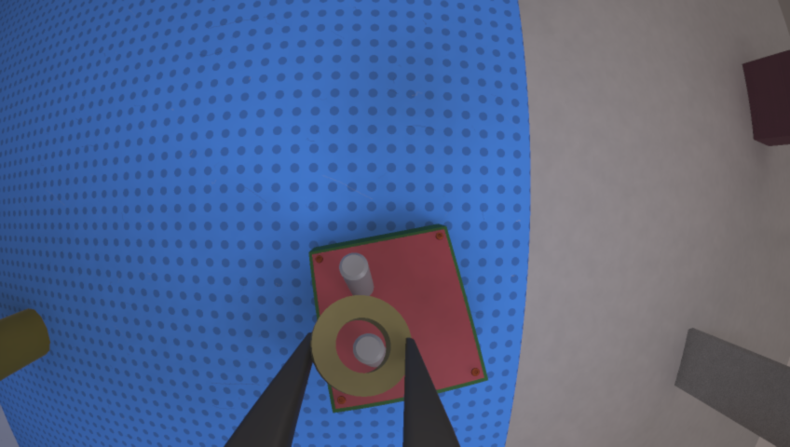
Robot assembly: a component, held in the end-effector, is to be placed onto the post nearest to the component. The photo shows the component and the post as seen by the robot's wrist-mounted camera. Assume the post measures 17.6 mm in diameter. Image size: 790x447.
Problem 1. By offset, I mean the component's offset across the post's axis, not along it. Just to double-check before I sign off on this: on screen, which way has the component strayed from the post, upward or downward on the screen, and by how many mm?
Downward, 2 mm

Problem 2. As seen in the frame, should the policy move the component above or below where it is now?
Above

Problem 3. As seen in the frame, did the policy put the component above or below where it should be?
Below

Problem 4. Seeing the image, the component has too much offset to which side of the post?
The left

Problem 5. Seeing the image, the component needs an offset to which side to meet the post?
The right

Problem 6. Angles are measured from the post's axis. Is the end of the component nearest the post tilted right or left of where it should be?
left

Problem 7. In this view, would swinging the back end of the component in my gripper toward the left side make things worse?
No

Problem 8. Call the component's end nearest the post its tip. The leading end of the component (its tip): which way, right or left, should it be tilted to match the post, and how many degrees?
Right, 20°
